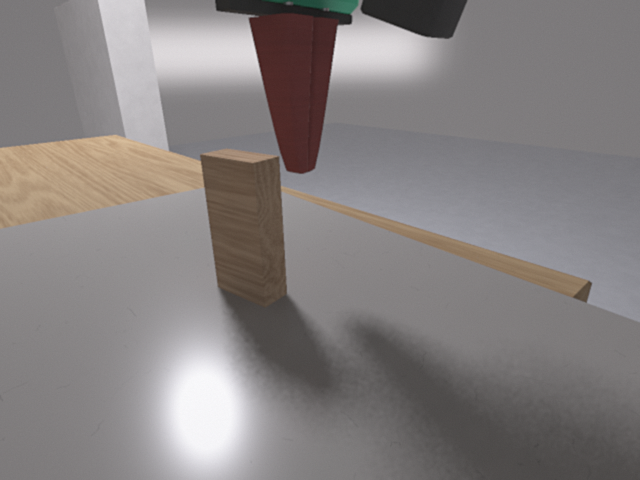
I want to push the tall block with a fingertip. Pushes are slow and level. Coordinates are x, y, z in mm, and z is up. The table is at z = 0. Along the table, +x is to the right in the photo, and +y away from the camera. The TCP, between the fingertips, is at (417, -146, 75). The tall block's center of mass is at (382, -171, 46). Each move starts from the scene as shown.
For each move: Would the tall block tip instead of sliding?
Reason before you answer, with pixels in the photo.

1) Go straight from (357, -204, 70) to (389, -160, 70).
Center of mass: (245, 227)
Path: (185, 209) to (257, 186)
The push is 70 mm up, and the edge of the base is 11 mm past the center of mass.
Tipping takes table friction over about 0.2, and most tables have more.
Answer: Yes

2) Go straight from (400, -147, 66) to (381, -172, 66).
Center of mass: (245, 227)
Path: (276, 186) to (242, 198)
The push is 66 mm up, and the edge of the base is 11 mm past the center of mass.
Tipping takes table friction over about 0.2, and most tables have more.
Answer: Yes
